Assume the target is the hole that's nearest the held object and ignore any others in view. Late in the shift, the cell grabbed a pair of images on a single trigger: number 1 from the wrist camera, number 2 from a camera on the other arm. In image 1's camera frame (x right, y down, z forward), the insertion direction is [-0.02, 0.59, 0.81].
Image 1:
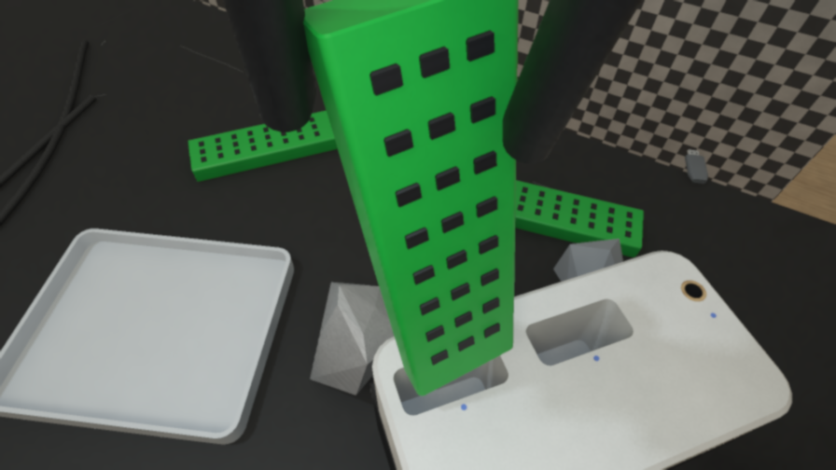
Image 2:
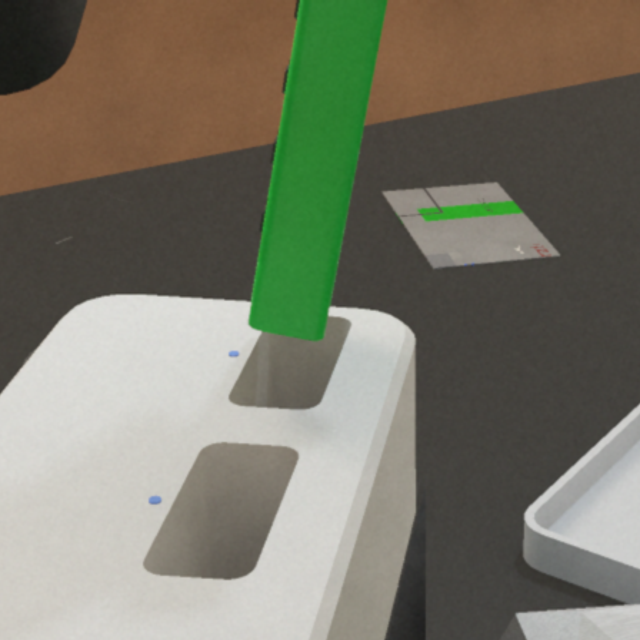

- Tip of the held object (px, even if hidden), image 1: (458, 356)
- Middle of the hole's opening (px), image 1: (451, 376)
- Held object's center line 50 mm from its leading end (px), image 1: (444, 250)
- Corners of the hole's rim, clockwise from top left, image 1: (390, 371), (491, 337), (512, 380), (406, 418)
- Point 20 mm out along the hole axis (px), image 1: (455, 352)
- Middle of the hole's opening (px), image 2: (293, 358)
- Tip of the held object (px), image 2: (293, 299)
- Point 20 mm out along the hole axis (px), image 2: (288, 259)
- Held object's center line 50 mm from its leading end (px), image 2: (342, 22)
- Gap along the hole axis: 13.0 mm
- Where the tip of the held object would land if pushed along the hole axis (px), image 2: (296, 363)
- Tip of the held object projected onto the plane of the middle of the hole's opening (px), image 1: (455, 371)
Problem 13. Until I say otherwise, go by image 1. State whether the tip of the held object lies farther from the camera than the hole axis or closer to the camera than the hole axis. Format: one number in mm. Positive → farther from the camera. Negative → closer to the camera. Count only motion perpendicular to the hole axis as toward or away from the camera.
1.9
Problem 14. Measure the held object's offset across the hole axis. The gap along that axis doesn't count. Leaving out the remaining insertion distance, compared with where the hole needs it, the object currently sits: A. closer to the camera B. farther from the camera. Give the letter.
B
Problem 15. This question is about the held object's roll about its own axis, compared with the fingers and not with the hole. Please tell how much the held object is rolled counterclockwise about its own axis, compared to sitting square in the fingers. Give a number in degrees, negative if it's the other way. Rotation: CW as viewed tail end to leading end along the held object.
29
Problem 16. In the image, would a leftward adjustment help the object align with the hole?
Yes
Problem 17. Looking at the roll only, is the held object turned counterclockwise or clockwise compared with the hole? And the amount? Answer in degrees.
Counterclockwise, 7°
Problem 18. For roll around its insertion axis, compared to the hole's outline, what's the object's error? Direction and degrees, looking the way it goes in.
Counterclockwise 7°
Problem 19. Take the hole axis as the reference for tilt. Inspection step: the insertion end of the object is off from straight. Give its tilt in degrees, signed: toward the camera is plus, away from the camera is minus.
6°
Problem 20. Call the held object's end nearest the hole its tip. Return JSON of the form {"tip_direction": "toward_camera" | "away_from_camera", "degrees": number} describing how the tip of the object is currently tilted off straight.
{"tip_direction": "toward_camera", "degrees": 6}
